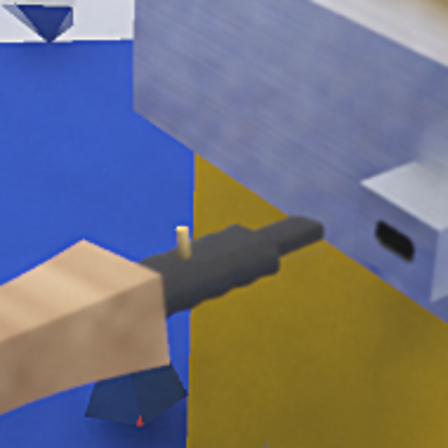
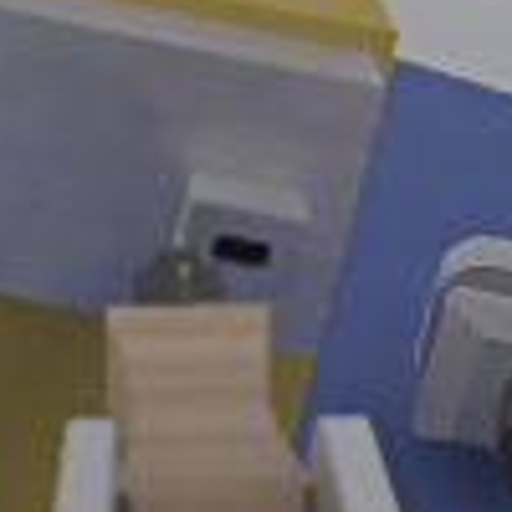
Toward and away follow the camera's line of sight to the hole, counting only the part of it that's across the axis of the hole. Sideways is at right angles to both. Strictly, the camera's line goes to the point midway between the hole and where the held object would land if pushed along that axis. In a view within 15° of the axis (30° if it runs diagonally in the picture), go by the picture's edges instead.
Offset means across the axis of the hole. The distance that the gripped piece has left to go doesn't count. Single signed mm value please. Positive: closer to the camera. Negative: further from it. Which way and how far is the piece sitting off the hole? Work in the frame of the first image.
-4.5
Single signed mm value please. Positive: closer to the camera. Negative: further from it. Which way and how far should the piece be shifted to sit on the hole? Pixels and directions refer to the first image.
4.5
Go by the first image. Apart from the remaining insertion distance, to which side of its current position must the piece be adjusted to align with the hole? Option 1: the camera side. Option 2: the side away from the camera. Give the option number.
1
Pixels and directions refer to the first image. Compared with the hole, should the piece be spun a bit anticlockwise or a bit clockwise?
clockwise
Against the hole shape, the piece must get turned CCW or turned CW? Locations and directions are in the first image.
CW
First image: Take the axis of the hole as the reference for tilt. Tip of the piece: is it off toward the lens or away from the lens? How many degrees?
Away from the lens, 2°
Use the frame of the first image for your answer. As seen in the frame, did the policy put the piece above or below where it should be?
Above
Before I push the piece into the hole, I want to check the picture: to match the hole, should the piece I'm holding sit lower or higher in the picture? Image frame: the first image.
lower
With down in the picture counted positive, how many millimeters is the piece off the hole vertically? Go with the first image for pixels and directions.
-4.6 mm
